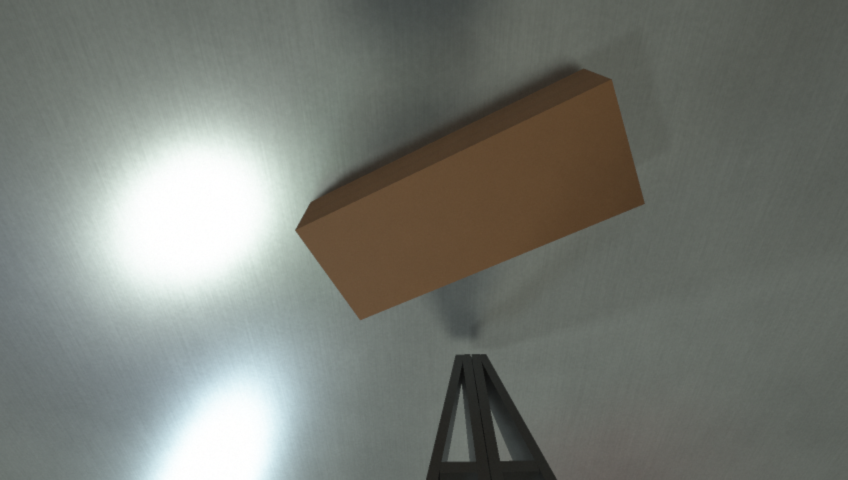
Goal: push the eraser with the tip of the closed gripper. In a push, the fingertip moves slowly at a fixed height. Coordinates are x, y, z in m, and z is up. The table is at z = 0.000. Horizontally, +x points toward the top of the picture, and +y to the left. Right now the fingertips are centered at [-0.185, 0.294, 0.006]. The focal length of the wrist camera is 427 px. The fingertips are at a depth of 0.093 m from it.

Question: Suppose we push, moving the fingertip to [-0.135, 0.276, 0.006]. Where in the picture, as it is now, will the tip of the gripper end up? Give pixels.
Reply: [599, 133]

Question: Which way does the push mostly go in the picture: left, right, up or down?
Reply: up

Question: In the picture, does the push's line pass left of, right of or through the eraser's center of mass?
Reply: Right of it

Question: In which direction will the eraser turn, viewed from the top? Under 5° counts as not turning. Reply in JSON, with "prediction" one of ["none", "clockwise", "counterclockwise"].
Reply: {"prediction": "counterclockwise"}

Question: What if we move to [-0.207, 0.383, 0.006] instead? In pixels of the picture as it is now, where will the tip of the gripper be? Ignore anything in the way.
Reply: [97, 434]
